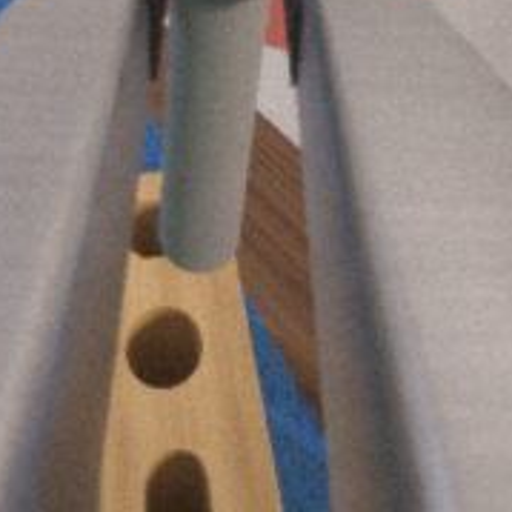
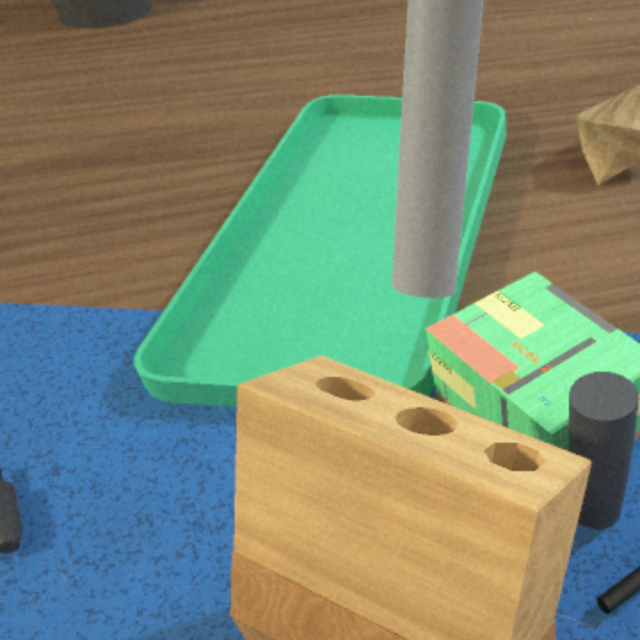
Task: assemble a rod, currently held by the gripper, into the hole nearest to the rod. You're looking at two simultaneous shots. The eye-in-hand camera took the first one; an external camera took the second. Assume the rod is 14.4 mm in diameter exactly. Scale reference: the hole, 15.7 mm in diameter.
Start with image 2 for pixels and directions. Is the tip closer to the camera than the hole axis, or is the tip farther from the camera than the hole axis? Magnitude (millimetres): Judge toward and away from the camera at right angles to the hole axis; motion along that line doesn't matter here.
5 mm closer
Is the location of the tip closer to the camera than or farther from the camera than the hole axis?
closer
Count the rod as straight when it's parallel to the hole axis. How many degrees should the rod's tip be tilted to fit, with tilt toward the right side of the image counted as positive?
-2°
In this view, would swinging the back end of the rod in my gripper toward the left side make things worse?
Yes
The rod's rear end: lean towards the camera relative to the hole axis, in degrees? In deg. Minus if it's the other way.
2
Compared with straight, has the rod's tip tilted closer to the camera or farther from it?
Farther from the camera.
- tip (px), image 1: [198, 234]
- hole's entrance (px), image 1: [163, 345]
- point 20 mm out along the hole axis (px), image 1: [161, 286]
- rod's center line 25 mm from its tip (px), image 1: [207, 138]
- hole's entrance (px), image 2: [426, 420]
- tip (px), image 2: [423, 287]
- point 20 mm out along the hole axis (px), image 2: [436, 347]
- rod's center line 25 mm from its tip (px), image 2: [432, 175]
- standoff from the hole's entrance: 36 mm
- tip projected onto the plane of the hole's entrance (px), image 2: [406, 427]
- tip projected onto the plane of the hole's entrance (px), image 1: [198, 348]
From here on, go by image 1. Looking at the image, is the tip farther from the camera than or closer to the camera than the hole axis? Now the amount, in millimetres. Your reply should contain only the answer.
1 mm closer
